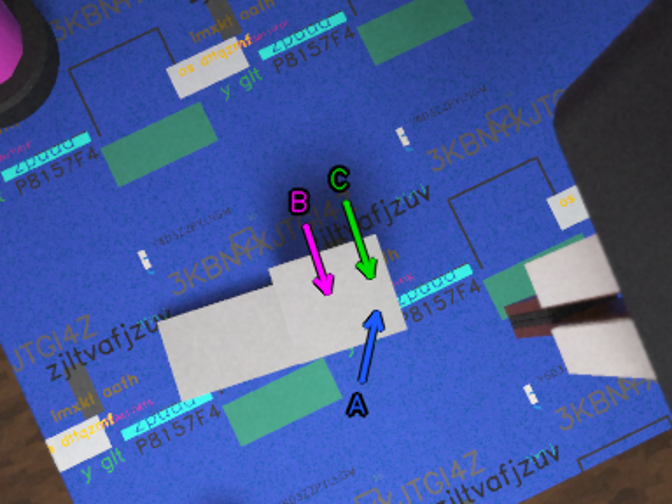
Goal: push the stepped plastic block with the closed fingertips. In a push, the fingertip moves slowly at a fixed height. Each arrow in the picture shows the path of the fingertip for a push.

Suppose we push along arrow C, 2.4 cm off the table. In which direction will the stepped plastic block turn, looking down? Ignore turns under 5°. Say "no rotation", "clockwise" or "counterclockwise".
clockwise

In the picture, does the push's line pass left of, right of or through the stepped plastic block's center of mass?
Right of it

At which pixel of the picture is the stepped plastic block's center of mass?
[316, 311]

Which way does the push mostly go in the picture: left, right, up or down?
down

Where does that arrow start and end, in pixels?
From [346, 202] to [370, 275]
